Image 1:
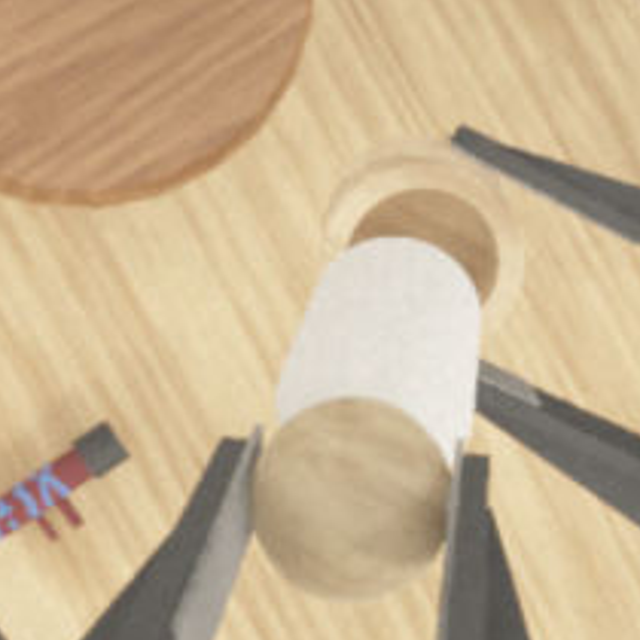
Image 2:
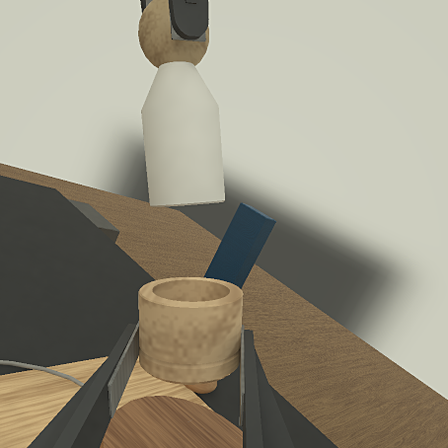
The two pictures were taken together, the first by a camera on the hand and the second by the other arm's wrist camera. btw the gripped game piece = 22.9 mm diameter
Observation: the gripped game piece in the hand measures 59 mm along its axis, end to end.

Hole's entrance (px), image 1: (422, 263)
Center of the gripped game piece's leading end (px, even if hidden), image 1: (396, 315)
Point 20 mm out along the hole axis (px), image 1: (426, 303)
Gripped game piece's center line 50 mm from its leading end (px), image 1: (350, 504)
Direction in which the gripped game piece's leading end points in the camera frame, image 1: [0.07, -0.30, 0.95]
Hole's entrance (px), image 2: (191, 289)
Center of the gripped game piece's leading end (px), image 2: (187, 204)
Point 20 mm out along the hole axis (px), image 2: (192, 225)
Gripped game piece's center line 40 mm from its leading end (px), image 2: (176, 66)
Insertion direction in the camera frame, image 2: [-0.03, 0.98, 0.20]
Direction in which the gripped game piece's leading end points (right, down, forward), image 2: [0.07, 0.99, 0.14]
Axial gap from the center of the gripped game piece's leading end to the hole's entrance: 25.8 mm
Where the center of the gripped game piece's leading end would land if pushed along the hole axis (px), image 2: (186, 286)
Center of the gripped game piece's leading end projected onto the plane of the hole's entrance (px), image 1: (394, 262)
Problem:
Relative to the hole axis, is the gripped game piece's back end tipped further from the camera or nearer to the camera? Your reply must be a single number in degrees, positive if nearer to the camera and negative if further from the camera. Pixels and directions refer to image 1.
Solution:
-3
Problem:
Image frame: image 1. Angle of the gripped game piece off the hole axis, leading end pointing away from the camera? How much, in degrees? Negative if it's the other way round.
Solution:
-3
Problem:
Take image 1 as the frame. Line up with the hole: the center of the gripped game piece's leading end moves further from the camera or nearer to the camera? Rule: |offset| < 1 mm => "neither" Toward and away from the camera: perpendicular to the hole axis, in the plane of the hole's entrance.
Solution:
neither
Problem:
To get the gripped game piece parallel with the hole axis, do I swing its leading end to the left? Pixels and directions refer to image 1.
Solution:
Yes
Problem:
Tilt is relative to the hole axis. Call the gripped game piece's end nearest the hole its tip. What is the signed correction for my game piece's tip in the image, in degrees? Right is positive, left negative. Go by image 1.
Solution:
-6°
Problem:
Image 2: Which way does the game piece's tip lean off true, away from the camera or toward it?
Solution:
Toward
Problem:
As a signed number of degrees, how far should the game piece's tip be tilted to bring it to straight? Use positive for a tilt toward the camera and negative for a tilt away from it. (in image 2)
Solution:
-4°
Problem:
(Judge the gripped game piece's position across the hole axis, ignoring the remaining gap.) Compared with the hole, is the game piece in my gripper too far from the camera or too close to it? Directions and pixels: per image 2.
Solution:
It's too far from the camera.
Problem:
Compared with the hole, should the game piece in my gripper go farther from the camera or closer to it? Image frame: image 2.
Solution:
It should go closer to the camera.
